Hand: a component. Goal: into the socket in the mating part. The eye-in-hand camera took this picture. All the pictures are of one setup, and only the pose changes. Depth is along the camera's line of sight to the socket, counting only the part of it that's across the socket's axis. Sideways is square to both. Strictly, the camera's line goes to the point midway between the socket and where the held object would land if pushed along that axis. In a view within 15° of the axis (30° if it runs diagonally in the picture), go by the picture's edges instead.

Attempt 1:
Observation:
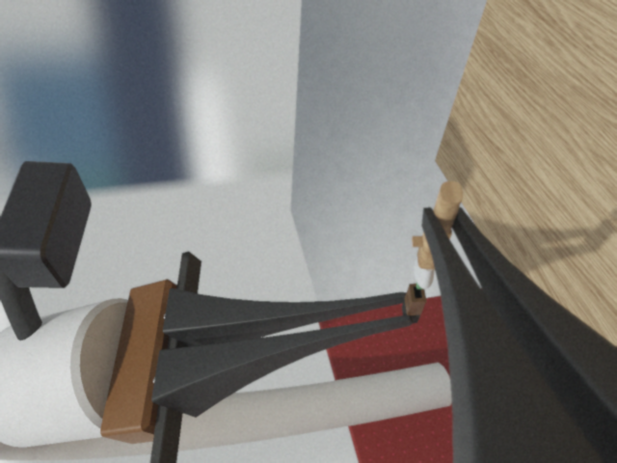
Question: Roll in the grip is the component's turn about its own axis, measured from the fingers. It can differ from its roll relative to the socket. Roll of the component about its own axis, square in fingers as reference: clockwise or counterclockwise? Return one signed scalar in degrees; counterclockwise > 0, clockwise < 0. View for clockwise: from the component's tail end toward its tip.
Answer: -3
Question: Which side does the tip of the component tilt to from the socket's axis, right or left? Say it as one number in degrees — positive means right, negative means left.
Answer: 0
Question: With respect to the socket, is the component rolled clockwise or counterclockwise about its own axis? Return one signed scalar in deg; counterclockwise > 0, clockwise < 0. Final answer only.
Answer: -3
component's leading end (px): [419, 283]
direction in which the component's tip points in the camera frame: [0.07, 0.48, 0.88]

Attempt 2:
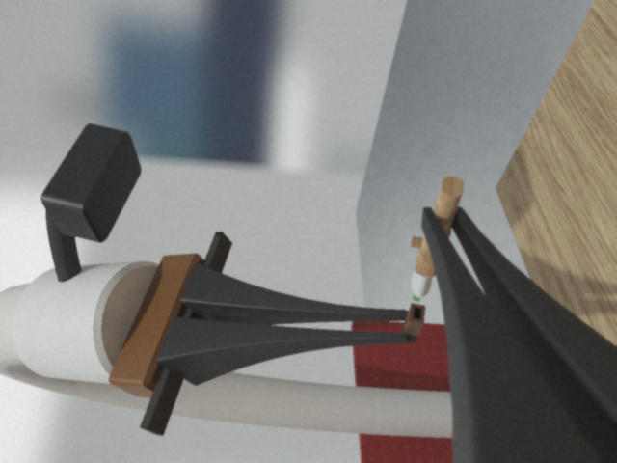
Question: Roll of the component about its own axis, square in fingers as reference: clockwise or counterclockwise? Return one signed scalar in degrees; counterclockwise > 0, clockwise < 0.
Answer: -15
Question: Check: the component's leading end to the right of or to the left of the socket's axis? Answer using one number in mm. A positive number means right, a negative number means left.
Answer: -3
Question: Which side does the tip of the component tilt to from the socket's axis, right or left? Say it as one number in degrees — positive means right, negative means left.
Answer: 1
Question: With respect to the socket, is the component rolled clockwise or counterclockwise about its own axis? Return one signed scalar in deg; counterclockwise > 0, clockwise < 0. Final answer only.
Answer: -2
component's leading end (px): [416, 295]
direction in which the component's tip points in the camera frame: [0.03, 0.57, 0.82]

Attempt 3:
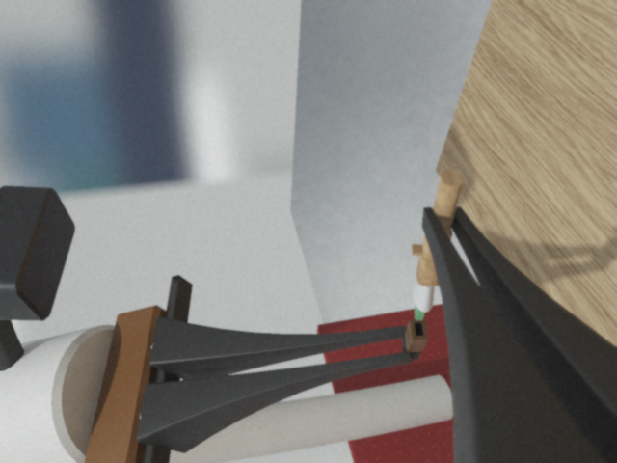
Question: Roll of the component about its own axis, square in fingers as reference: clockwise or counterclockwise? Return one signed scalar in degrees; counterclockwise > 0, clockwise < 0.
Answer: -6
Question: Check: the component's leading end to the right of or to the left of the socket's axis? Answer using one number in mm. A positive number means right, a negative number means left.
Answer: -2
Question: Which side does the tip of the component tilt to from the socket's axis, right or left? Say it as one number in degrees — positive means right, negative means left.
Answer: 5
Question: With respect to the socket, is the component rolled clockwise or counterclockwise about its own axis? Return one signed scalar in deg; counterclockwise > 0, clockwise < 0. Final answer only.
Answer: -6
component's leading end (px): [418, 315]
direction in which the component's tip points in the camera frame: [0.02, 0.71, 0.71]

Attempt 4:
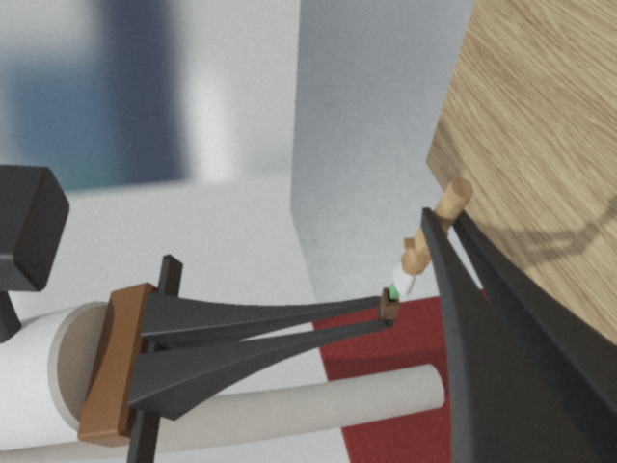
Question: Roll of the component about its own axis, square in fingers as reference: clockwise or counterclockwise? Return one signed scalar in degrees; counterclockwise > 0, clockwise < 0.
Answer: 0
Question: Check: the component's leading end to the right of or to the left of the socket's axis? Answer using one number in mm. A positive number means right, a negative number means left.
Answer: 0
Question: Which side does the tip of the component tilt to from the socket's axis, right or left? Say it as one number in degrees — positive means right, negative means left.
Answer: -9
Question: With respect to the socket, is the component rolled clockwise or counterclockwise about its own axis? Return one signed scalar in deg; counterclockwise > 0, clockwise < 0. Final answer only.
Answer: 0
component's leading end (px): [393, 293]
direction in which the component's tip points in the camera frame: [-0.15, 0.55, 0.82]

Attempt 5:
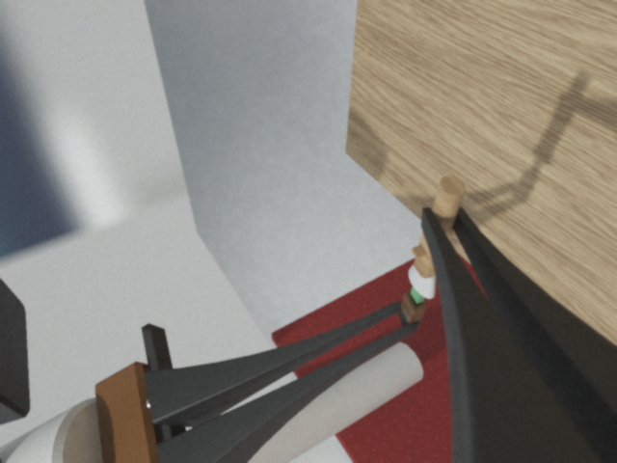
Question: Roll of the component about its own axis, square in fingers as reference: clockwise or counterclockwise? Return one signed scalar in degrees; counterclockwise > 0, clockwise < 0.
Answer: 22
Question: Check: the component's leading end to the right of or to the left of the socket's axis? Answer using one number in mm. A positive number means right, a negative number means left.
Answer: 0
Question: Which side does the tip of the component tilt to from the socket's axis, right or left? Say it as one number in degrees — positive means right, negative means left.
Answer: 1
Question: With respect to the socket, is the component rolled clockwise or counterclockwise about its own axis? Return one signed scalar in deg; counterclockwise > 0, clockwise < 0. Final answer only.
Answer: 3
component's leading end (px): [416, 297]
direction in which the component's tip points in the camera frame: [0.03, 0.58, 0.81]

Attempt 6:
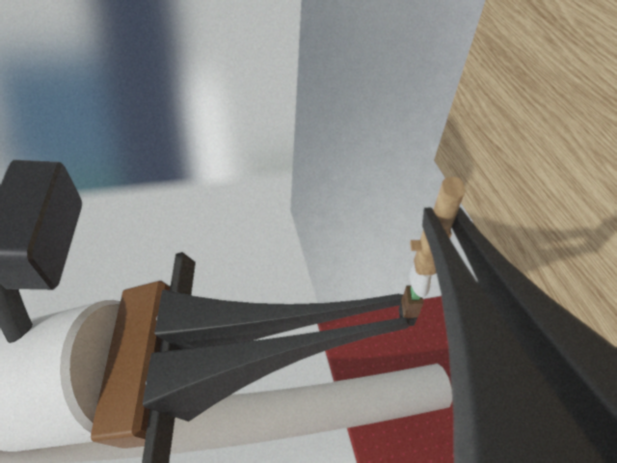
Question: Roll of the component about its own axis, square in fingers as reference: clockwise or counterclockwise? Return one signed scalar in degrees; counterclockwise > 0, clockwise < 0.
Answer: 0
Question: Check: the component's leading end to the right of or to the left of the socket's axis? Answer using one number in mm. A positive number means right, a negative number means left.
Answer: 0
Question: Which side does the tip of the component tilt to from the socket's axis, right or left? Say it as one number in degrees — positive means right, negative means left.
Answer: 0
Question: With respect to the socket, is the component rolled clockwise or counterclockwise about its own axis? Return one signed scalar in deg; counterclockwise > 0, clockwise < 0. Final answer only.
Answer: 0
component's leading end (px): [414, 294]
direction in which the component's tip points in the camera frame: [0.02, 0.56, 0.83]

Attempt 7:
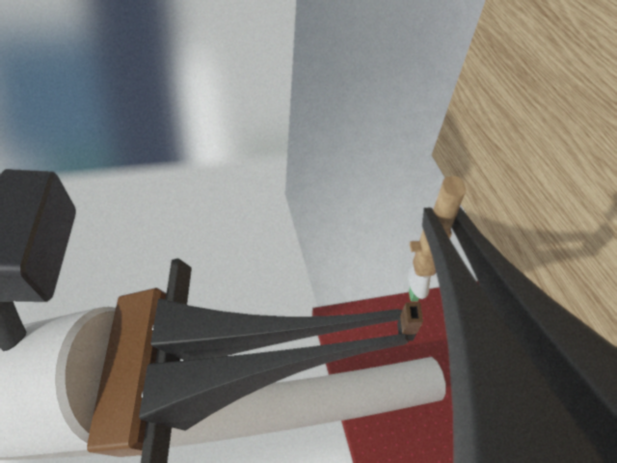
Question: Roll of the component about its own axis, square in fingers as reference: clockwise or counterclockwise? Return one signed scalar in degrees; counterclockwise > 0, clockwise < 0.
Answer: 3
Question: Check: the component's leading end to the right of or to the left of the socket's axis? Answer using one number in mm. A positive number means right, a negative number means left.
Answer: -3
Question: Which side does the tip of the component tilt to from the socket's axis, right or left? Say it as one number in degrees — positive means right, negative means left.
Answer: 1
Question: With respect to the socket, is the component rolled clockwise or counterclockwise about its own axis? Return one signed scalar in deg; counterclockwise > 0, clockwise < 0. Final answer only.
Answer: 3
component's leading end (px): [413, 296]
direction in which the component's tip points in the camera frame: [0.01, 0.57, 0.82]

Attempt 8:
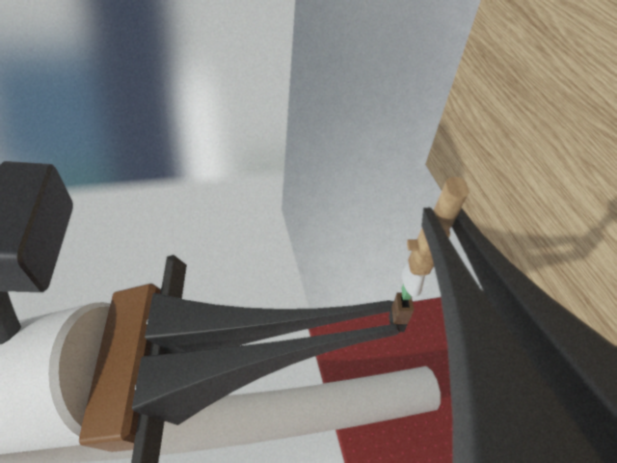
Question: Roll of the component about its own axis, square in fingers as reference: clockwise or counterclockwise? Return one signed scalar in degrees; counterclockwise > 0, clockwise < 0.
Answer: 2
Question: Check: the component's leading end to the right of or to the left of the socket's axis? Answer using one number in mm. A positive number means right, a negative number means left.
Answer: -1
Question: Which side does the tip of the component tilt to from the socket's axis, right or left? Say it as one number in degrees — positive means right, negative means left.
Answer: -3
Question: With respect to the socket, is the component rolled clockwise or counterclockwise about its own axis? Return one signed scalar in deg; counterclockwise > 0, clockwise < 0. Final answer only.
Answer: 2
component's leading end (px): [405, 294]
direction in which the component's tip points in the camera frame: [-0.05, 0.56, 0.83]
